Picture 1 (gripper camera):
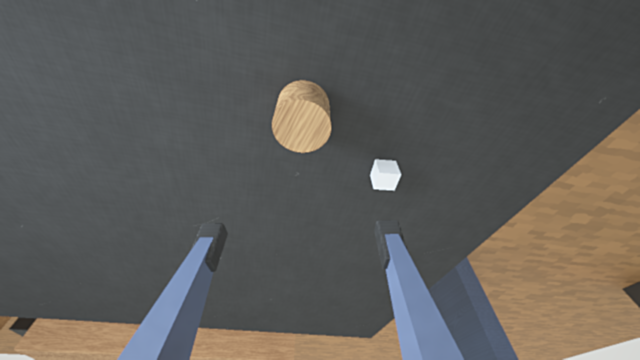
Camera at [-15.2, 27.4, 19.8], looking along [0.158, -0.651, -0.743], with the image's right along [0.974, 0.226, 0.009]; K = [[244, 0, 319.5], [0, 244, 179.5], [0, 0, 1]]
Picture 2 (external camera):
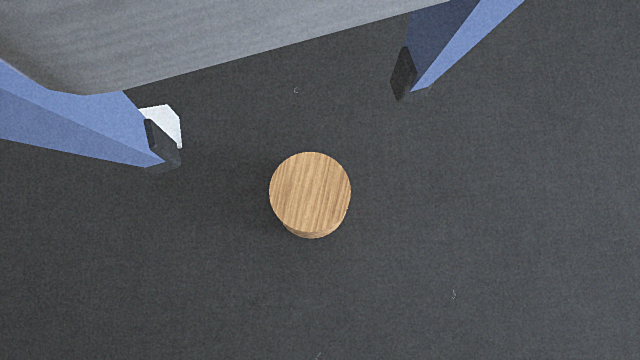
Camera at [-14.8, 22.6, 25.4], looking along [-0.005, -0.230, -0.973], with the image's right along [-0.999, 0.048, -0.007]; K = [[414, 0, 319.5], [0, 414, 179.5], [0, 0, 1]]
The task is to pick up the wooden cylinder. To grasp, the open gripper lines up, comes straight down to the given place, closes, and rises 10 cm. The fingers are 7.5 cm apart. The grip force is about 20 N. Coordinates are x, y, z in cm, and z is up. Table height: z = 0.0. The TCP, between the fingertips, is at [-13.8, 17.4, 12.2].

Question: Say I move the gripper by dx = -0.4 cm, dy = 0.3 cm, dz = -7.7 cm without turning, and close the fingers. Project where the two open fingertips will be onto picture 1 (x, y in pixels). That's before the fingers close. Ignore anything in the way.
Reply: [250, 139] and [353, 137]

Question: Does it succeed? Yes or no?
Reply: No

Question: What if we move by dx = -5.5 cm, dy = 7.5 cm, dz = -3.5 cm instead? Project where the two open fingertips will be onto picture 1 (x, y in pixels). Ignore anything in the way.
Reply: [96, 15] and [294, 10]

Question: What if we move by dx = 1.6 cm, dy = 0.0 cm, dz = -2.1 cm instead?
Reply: [264, 202] and [394, 200]

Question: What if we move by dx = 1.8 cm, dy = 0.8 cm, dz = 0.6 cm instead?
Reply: [262, 233] and [420, 230]

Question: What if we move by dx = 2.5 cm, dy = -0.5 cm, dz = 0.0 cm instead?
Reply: [275, 239] and [416, 237]

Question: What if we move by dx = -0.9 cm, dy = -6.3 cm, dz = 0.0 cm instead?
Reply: [215, 283] and [327, 281]

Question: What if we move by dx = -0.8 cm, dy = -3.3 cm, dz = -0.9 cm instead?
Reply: [217, 246] and [339, 244]

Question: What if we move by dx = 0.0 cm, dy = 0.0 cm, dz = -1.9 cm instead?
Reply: [235, 201] and [369, 198]

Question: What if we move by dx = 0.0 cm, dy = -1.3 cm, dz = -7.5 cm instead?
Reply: [253, 158] and [351, 156]
